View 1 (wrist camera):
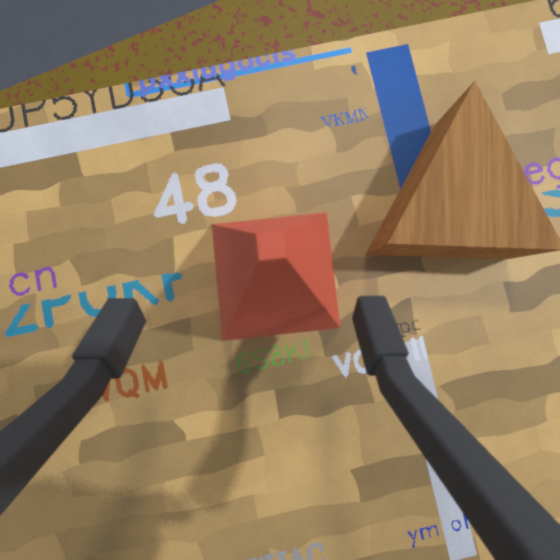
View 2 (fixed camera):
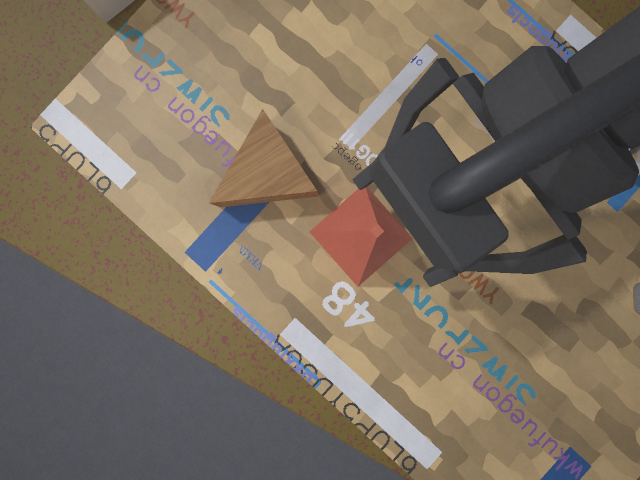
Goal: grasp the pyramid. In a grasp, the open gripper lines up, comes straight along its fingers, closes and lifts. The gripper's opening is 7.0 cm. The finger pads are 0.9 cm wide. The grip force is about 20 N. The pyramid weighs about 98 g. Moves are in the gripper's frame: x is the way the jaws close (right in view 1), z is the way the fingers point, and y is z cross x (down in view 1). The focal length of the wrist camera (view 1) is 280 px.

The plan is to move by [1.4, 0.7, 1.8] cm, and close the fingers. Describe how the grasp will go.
It's held firmly, and lifts cleanly.

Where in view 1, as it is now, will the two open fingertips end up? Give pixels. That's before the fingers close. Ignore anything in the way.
[200, 287] and [377, 285]
